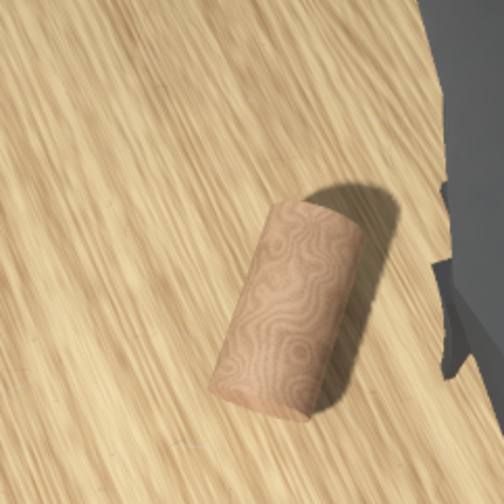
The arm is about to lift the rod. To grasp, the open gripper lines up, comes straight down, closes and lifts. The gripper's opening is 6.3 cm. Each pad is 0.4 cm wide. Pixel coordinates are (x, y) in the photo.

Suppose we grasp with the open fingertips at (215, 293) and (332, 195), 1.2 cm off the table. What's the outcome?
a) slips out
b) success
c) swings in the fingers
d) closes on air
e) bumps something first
a
